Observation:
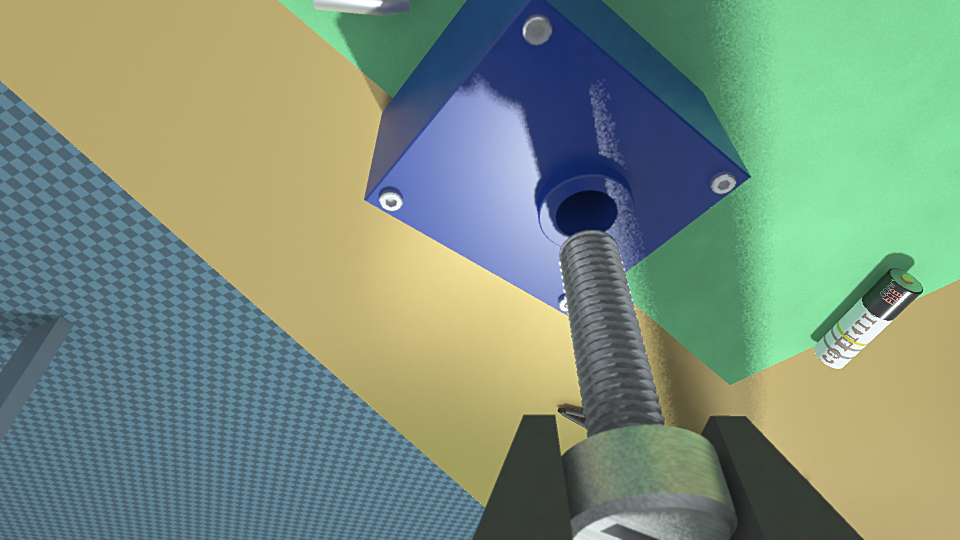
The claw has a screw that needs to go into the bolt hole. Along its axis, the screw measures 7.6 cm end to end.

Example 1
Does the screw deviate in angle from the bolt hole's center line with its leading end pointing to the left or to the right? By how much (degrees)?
0 degrees
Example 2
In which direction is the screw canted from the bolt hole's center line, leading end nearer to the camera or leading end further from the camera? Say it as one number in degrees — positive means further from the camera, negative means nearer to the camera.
0
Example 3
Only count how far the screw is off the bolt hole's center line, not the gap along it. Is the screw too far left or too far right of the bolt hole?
left
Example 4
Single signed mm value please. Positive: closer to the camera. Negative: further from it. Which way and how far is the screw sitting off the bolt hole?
-5
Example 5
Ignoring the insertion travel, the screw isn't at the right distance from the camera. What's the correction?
Bring it closer to the camera.
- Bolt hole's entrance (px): (586, 215)
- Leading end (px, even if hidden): (588, 251)
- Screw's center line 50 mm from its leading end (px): (622, 415)
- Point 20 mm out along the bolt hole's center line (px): (597, 267)
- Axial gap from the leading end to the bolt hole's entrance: 8 mm
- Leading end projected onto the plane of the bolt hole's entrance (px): (584, 231)
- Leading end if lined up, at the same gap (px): (590, 234)
